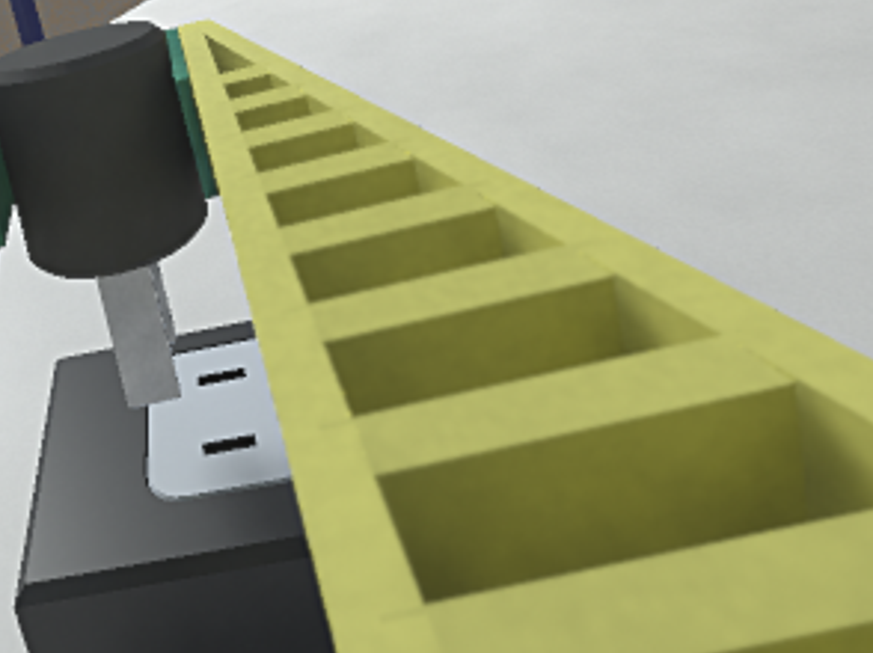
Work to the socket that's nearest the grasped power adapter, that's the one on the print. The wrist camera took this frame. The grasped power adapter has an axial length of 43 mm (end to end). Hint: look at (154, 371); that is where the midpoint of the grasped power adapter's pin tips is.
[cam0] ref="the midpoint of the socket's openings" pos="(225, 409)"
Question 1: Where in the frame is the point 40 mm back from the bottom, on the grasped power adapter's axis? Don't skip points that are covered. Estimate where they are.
(77, 64)

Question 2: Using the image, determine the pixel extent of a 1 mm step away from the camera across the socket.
5.3

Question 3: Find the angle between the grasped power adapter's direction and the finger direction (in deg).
99°

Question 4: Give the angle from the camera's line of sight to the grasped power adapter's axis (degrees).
61°

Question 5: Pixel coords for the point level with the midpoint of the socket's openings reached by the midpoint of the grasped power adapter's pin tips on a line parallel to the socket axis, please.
(177, 452)

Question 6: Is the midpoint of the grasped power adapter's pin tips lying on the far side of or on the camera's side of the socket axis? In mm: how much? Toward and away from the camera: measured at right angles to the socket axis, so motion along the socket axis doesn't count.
camera's side, 5 mm

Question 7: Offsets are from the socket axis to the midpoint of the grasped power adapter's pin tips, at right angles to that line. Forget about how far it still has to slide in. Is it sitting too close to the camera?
Yes

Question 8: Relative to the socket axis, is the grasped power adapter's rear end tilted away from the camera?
yes

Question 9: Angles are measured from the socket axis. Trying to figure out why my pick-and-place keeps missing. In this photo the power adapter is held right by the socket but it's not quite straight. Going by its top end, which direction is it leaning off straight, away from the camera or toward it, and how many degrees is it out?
Away from the camera, 7°

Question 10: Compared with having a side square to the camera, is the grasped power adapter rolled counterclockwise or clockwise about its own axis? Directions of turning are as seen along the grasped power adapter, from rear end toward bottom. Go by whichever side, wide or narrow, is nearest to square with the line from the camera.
clockwise
